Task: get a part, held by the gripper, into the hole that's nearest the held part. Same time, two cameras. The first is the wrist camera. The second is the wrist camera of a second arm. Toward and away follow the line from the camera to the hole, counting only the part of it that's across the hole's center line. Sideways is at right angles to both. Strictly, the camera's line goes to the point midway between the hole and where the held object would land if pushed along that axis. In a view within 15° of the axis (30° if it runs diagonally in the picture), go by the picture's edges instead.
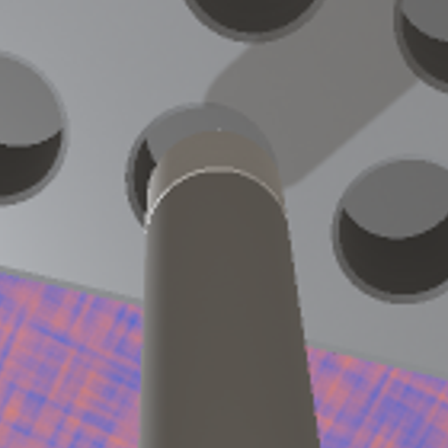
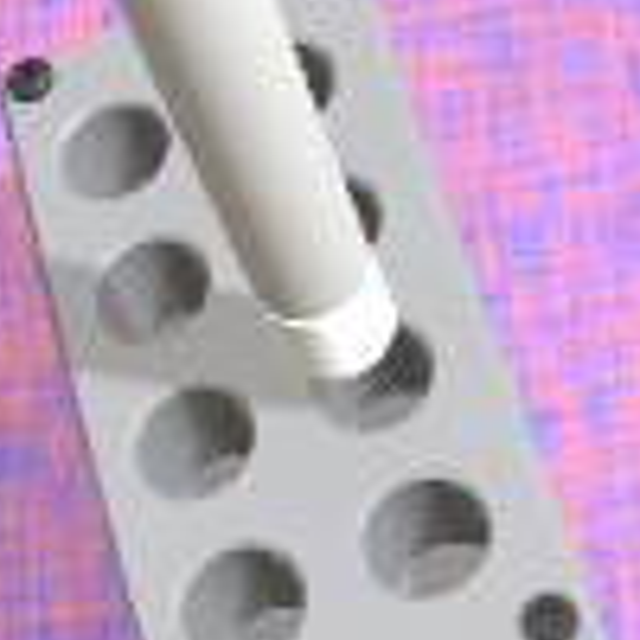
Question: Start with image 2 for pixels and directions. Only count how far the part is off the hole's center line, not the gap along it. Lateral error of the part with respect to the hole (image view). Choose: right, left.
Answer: Left
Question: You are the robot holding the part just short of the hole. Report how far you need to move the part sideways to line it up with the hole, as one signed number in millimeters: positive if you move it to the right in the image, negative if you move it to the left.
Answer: +1.3 mm
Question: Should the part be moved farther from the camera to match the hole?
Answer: No
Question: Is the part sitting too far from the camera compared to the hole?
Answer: Yes
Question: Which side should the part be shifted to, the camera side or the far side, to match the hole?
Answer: The camera side, 1.6 mm.
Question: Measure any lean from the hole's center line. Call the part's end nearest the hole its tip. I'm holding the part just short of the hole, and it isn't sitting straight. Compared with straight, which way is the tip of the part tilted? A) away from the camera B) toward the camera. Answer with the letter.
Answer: B
